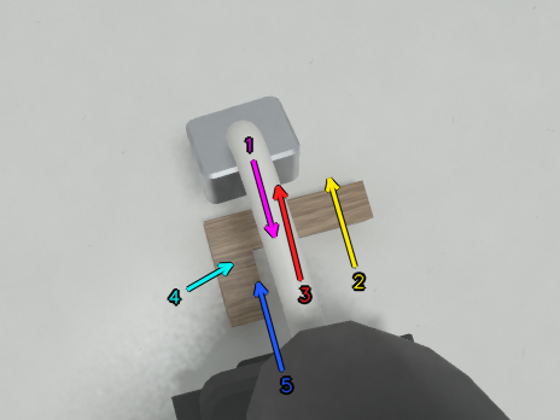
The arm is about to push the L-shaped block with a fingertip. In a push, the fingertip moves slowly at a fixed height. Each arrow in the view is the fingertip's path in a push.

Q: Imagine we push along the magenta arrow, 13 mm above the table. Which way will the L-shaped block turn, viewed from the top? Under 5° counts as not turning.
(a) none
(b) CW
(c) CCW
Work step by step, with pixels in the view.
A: The push goes from (253, 161) to (274, 235).
In the view, it goes mostly down.
The center of mass is at (272, 241).
The push's line passes through the center of mass.
Pushing down, through the center of mass, slides it with almost no turn.
Answer: a
